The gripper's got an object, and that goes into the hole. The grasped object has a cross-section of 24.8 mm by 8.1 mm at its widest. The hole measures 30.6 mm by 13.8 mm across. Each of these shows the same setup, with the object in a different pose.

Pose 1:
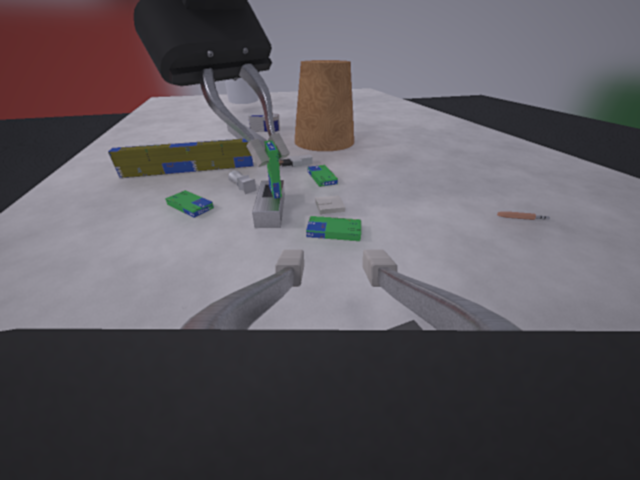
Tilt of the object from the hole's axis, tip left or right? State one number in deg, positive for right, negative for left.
0
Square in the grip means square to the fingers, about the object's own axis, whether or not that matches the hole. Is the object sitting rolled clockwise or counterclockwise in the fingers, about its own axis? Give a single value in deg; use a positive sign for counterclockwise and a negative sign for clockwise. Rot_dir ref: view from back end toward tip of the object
-25
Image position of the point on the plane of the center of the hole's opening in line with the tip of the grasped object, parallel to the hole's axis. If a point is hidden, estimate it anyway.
[275, 193]

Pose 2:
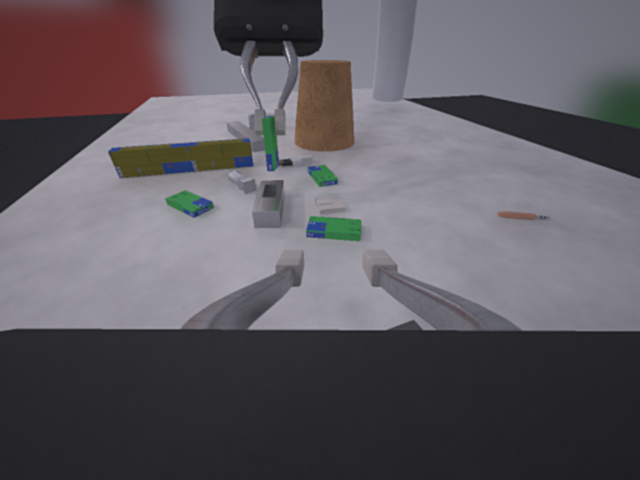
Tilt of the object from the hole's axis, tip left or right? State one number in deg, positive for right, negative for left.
0
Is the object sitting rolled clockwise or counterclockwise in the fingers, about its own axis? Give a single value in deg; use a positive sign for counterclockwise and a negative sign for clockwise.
-5
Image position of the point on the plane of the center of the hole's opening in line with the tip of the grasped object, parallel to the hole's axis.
[275, 185]

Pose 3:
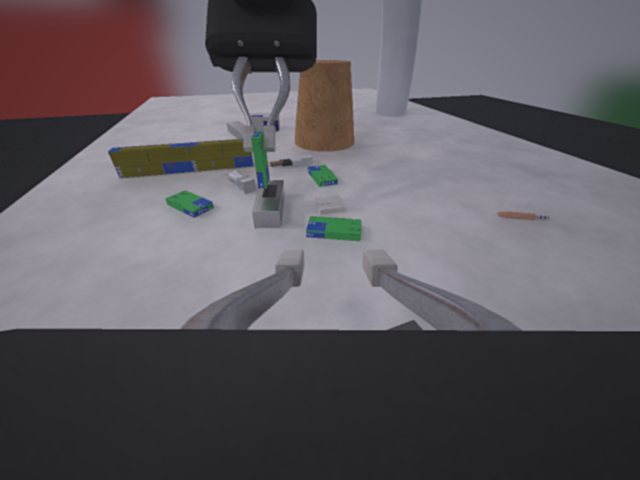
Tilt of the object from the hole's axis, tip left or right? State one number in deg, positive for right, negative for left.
+1
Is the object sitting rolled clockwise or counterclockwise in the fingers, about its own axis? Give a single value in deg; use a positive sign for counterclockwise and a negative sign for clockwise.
0
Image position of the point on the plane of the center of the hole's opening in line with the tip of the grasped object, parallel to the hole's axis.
[265, 191]

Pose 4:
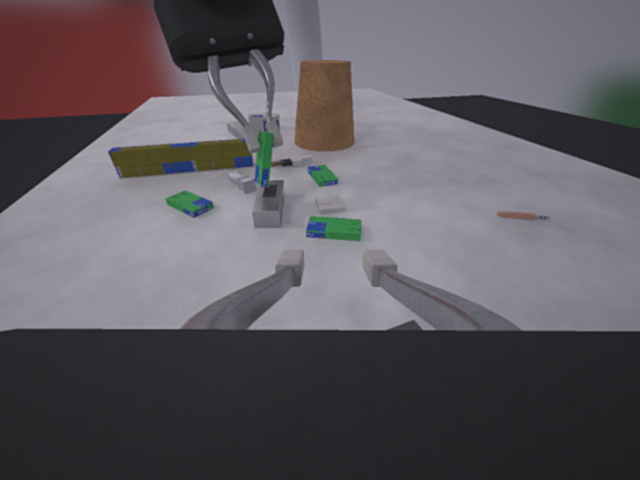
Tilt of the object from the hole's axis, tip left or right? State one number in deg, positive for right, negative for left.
-12
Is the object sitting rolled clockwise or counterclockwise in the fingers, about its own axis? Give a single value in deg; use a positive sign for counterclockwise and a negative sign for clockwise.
+3
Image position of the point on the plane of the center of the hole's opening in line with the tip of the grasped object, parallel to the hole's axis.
[262, 194]

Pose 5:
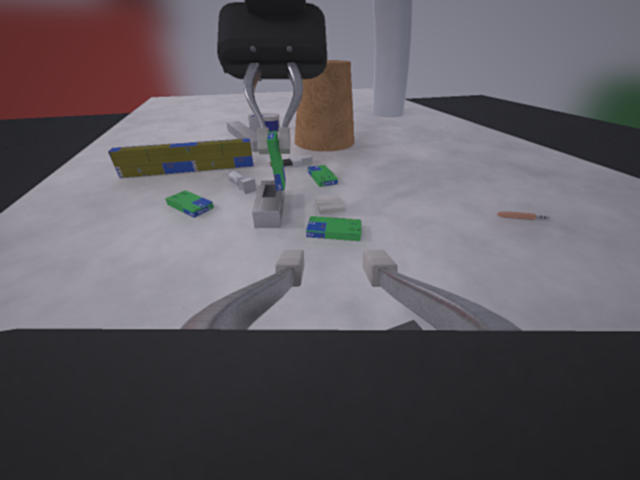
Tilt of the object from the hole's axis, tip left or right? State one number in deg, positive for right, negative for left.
+6
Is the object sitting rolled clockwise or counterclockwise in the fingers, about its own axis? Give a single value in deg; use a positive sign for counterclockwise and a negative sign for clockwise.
0
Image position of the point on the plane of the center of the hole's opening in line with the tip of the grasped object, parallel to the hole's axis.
[282, 194]
